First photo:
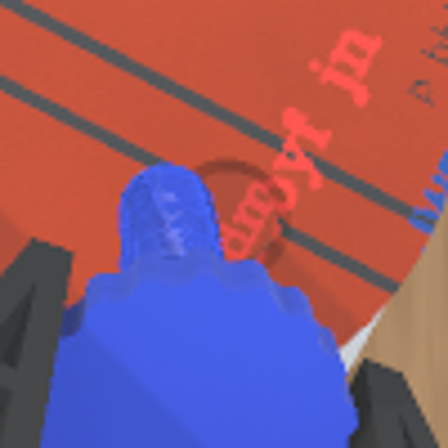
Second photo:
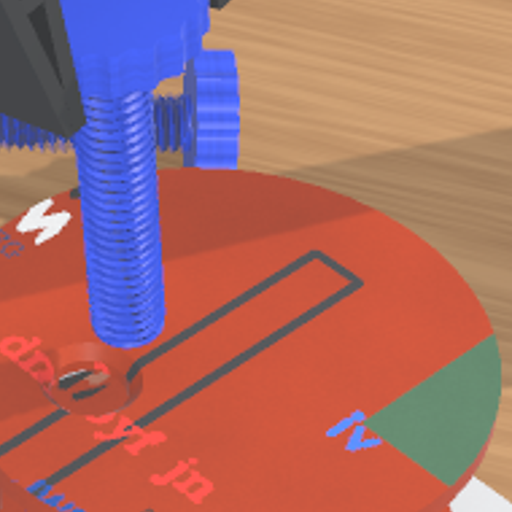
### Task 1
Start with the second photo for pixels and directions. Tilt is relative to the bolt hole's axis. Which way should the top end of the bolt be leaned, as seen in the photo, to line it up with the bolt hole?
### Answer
Right

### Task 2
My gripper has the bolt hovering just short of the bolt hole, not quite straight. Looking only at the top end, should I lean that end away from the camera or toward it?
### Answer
Away from the camera.

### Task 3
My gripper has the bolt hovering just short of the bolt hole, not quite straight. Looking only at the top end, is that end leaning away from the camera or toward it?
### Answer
Toward the camera.

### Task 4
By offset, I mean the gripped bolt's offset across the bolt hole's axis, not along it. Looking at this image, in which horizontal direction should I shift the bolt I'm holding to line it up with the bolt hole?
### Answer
To the left.

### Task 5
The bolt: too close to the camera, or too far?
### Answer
Too far

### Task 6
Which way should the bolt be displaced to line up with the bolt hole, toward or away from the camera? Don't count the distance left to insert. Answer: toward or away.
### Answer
toward
